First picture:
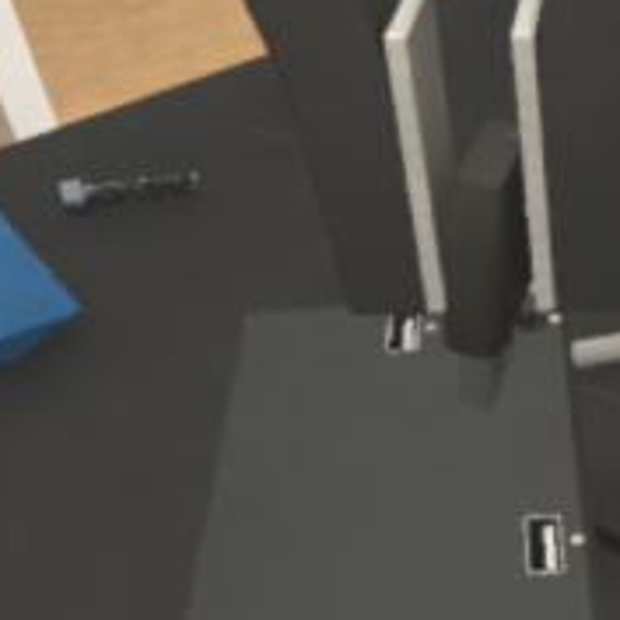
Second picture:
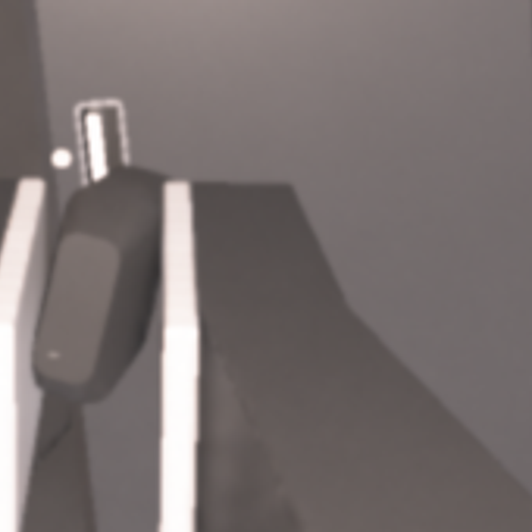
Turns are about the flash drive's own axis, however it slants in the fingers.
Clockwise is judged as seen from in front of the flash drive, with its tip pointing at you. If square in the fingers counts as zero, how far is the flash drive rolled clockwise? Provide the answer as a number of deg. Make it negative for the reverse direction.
-13

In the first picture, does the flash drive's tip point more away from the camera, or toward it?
away
